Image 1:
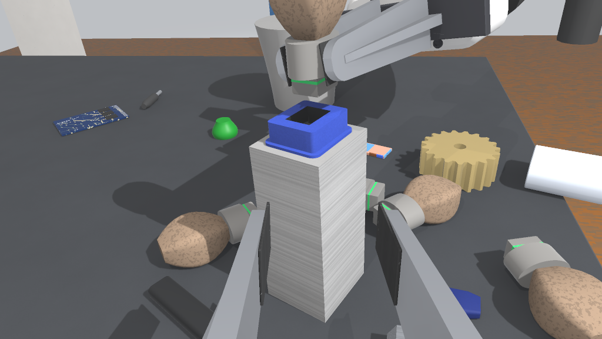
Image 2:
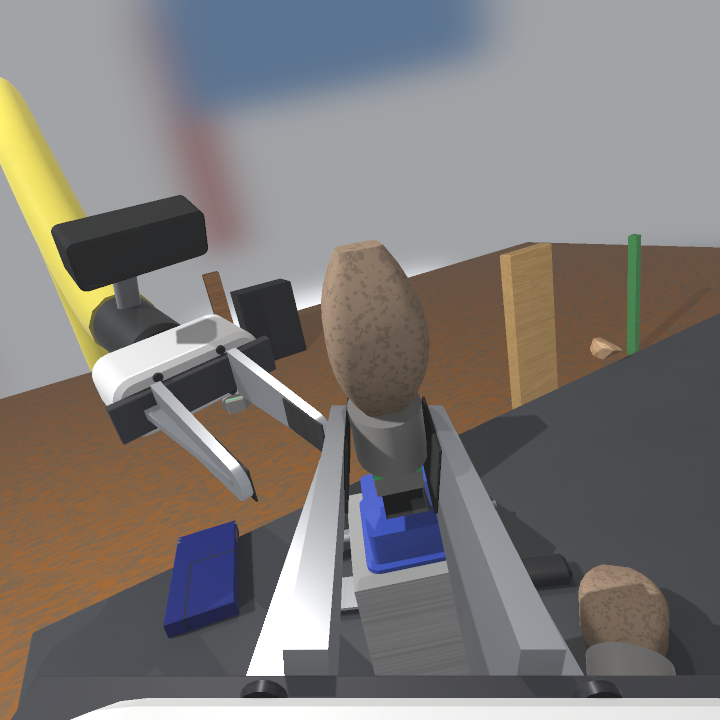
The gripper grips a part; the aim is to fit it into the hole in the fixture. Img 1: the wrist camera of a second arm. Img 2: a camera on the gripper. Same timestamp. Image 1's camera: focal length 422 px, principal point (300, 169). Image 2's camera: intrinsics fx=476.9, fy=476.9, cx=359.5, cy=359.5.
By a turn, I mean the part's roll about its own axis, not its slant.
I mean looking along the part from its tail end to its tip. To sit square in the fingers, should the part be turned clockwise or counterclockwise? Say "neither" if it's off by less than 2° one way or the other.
Clockwise
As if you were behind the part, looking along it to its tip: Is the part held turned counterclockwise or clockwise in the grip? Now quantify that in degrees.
Counterclockwise, 7°
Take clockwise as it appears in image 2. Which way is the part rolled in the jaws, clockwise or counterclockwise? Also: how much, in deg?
Counterclockwise, 7°
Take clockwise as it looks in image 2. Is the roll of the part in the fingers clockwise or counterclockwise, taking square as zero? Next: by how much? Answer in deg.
Counterclockwise, 7°
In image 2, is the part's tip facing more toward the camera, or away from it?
Away
